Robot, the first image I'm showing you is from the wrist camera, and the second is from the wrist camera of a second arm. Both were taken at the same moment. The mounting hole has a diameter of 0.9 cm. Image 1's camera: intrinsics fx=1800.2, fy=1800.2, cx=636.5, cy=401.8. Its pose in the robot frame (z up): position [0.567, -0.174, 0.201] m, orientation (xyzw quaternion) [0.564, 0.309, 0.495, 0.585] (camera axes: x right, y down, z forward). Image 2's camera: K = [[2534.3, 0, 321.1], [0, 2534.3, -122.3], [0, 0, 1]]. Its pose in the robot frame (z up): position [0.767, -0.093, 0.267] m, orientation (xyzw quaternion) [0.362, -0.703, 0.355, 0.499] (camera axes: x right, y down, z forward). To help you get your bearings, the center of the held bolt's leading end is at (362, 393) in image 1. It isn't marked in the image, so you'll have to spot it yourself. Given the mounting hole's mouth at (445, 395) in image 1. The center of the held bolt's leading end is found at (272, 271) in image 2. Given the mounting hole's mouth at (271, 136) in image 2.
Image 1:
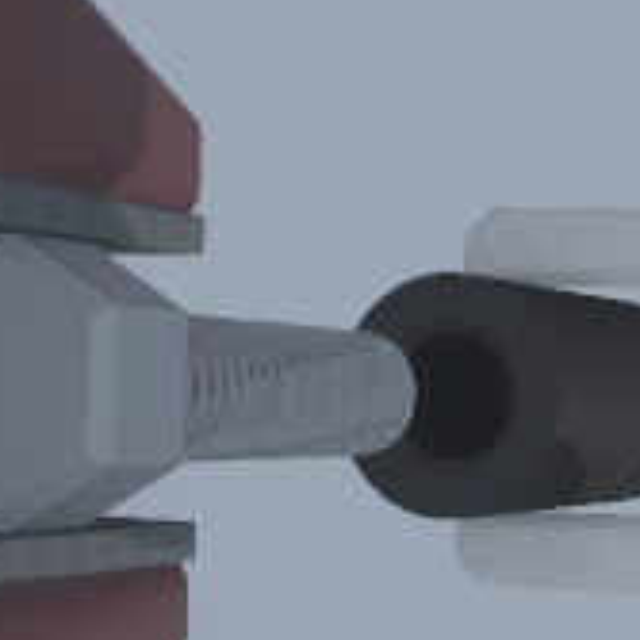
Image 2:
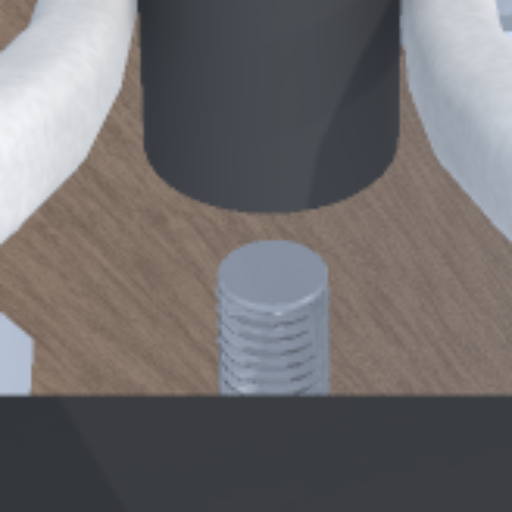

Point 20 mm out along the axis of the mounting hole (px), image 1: (289, 391)
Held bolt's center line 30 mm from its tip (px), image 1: (47, 383)
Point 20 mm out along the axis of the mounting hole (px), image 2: (273, 367)
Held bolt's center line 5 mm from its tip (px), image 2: (273, 328)
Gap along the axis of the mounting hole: 11.4 mm
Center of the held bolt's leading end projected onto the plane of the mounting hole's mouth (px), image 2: (271, 136)
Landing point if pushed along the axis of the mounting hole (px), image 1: (445, 395)
